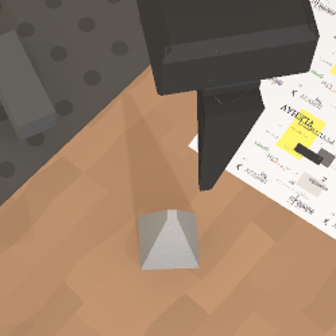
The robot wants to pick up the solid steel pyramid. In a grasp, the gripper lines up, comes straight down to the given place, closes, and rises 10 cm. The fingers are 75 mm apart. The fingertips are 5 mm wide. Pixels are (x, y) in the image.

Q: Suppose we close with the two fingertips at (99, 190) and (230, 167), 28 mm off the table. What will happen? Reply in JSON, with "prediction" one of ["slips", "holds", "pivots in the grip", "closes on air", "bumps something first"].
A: {"prediction": "closes on air"}
